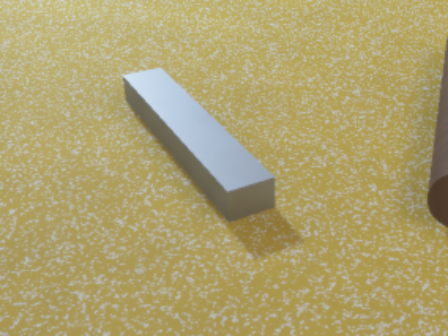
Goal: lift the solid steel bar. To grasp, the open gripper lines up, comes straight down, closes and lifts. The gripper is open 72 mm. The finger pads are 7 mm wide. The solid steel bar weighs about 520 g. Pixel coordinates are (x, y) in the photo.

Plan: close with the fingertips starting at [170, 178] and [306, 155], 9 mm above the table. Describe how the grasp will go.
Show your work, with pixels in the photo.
Way in: clear.
The fingers overlap it by 8 mm from their tips.
Width at the pads: 27 mm
Once gripped, the pads press on it about 15° from head-on.
Weight: about 520 g
Center of mass: [189, 133], 46 mm horizontally from the middle of where it's gripped
That's more twist than the pads can resist.
Answer: It swings in the fingers, since they grip too far from its center of mass.
